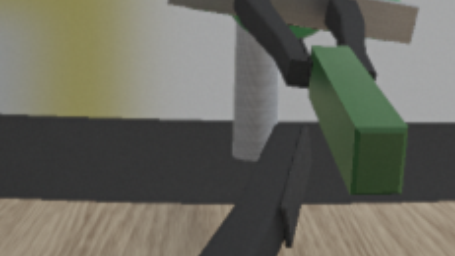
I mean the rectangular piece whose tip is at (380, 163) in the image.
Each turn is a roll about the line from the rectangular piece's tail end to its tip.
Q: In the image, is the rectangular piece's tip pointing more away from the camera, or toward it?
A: toward
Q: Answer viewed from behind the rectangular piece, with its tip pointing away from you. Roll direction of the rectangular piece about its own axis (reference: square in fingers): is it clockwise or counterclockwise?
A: clockwise
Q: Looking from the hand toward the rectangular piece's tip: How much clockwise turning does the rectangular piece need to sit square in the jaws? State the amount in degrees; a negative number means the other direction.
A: -7
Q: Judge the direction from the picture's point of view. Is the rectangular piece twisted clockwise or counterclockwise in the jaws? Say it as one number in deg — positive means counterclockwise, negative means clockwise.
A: 7
